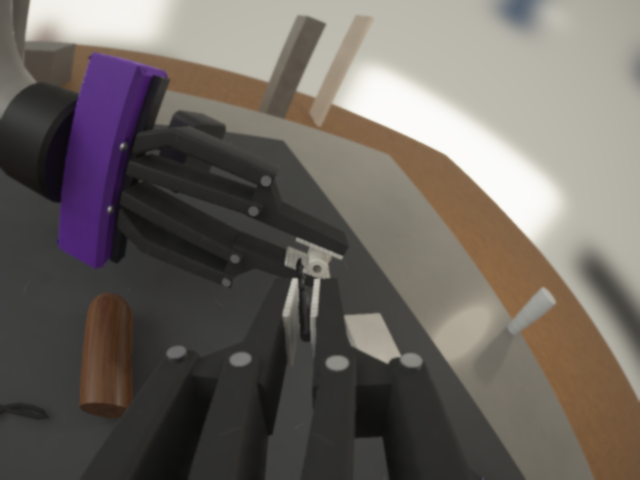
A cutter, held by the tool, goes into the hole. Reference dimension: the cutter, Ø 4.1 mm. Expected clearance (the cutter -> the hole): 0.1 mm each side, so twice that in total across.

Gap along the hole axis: 1 mm
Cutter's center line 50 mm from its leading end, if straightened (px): (278, 326)
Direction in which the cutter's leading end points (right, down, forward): [-0.10, -0.34, 0.94]
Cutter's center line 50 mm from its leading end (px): (305, 326)
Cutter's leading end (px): (299, 261)
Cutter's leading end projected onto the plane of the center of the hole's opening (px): (299, 260)
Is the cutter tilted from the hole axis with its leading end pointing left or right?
Left
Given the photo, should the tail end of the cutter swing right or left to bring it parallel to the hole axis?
Left
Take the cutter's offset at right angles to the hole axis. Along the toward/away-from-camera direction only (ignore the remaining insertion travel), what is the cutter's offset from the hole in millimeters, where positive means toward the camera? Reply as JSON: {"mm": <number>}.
{"mm": 2}
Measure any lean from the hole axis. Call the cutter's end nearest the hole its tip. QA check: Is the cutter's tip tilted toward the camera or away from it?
The tip is tilted 3° away from the camera.
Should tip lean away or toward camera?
toward
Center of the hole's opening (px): (317, 269)
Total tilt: 10°
